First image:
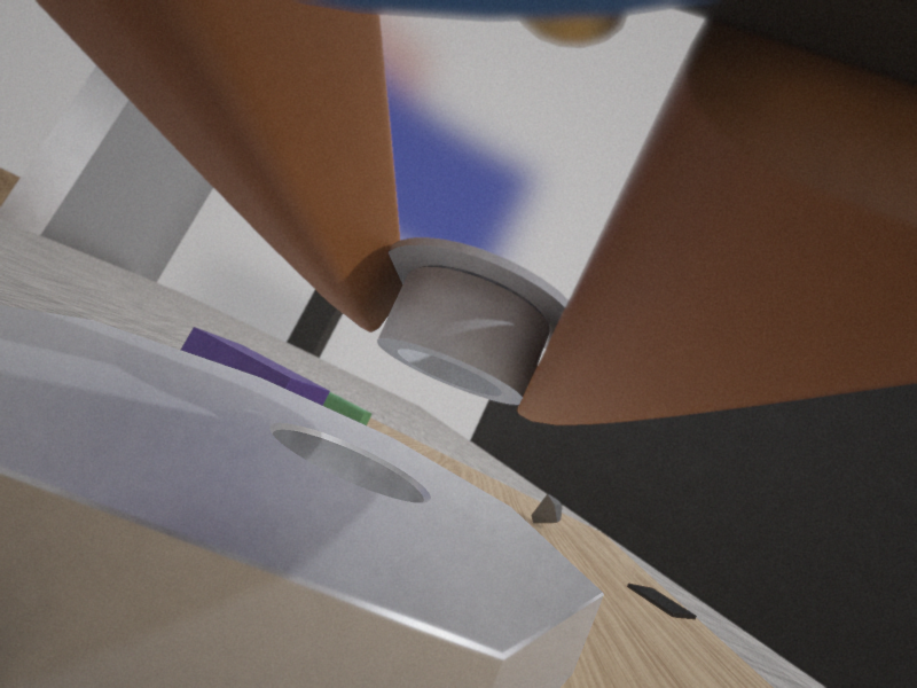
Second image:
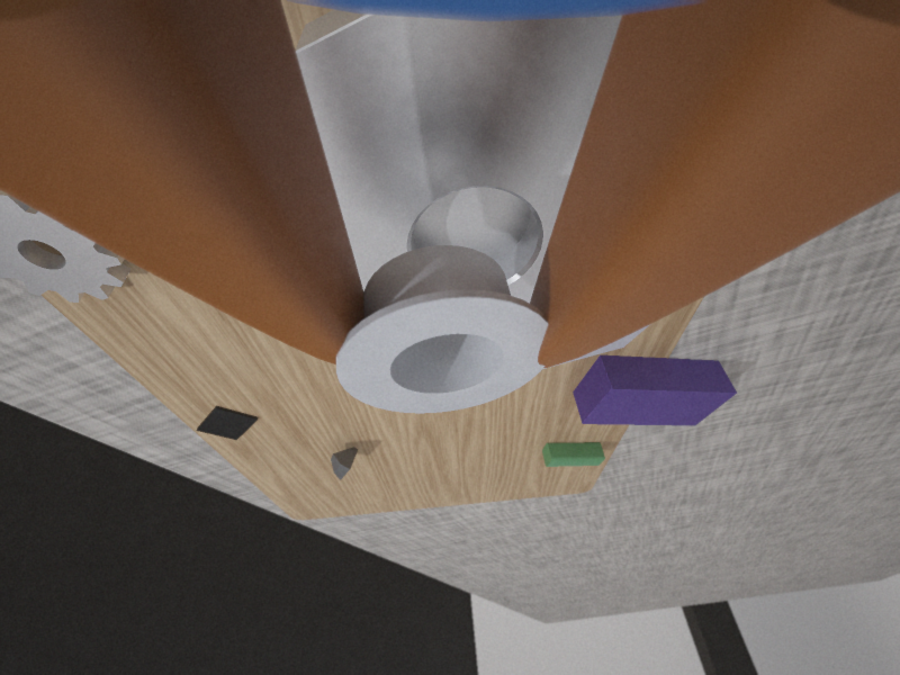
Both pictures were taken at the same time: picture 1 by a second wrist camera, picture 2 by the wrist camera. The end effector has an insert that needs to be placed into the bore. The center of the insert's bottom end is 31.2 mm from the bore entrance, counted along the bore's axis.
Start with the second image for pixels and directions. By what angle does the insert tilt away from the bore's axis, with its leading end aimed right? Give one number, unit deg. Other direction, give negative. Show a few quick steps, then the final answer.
Leading end at (436, 298)
20 mm back along its center line: (446, 360)
If it were straight, that would be at (441, 356)
The difference has a component of 4.5 px right
At about 4.03 px/mm, that's 4.5 / 4.03 = 1.1 mm
Its tail end leans asin(1.1 / 20) = 3° that way, so its leading end points left
So: -3
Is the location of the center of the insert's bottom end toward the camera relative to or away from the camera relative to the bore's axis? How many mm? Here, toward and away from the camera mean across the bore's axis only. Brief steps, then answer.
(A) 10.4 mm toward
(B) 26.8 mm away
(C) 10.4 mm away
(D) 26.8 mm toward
The second image: leading end at (436, 298), bore at (475, 247)
The first image: leading end at (449, 373), bore at (353, 460)
Let g be the gap along the axis, d the offset away from the second image's camera, and s the offset to the right in the second image
s ≈ -13.7 mm
In the second image it looks 11.5 mm out along the axis: 0.64 g + 0.76 d + 0.05 s = 11.5
In the first image it looks 28.4 mm out along the axis: 0.98 g + 0.19 d + 0.03 s = 28.4
Solving: g = 31.4 mm, d = -10.4 mm
So: A
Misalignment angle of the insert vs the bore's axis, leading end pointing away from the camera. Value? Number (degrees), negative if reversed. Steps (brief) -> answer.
If it were straight, the insert would be seen about 46° from end-on
It's seen about 51° from end-on
Its tail end leans 51 - 46 = 5° away from the camera, so its leading end points toward the camera
So: -5
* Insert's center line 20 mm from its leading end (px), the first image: (478, 303)
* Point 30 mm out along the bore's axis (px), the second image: (486, 312)
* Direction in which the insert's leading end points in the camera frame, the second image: [-0.14, -0.82, 0.55]
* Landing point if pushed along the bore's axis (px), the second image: (430, 228)
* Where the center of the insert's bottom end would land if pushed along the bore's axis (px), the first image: (393, 490)
